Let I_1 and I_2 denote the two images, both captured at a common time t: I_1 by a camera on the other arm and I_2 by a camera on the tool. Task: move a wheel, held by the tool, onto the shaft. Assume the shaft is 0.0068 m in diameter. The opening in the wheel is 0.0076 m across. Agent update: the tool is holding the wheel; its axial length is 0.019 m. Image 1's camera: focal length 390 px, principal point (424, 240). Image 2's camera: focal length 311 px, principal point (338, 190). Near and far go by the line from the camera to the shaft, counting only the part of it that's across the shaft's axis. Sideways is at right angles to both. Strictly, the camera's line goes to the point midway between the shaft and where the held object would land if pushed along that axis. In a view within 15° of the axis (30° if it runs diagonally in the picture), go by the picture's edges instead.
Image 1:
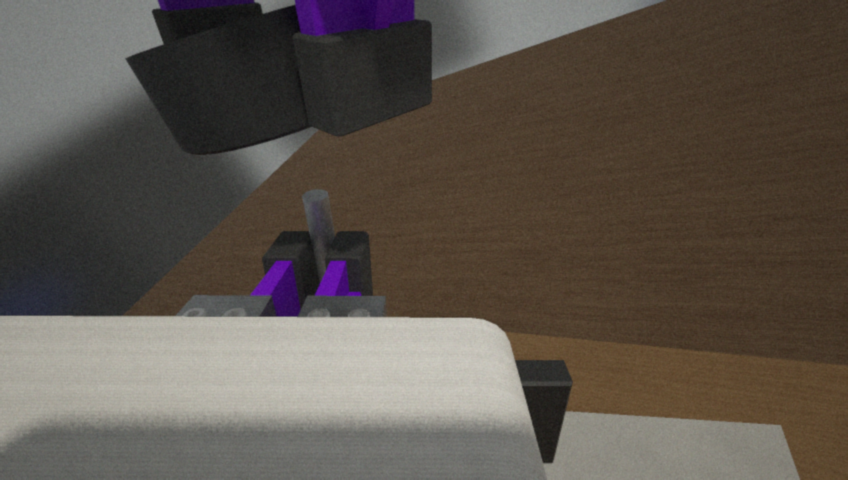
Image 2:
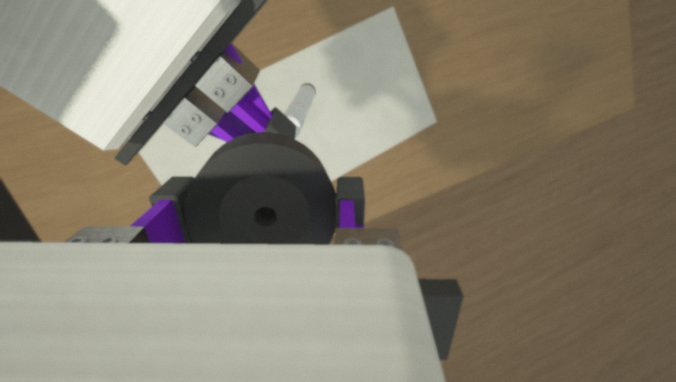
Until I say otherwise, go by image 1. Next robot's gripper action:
Tilt the wheel's tail end 13 deg right and 7 deg to the near side, pivoting on its leading end. Move the wheel 2 mm right and 4 mm to the near side. Then push it straight on.
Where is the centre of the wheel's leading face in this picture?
(290, 110)
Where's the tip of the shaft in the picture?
(315, 195)
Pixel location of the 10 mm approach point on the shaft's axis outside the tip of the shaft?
(308, 160)
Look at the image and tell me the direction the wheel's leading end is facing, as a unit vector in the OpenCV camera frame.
[0.25, 0.81, 0.53]
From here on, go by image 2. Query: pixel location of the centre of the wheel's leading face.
(266, 195)
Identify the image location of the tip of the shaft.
(267, 171)
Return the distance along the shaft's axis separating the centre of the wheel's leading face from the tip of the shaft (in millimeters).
21 mm
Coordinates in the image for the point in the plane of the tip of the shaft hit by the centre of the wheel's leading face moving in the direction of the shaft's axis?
(277, 171)
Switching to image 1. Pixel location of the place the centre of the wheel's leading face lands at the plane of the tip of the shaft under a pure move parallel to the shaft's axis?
(306, 189)
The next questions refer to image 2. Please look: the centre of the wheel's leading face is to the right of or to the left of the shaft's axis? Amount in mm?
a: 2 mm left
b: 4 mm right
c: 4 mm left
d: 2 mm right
b
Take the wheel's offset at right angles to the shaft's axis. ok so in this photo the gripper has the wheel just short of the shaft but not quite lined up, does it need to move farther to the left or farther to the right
farther to the left
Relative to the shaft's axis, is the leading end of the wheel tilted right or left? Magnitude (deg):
Left, 7 deg
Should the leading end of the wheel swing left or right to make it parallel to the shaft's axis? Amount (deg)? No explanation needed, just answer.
Right, 7 deg
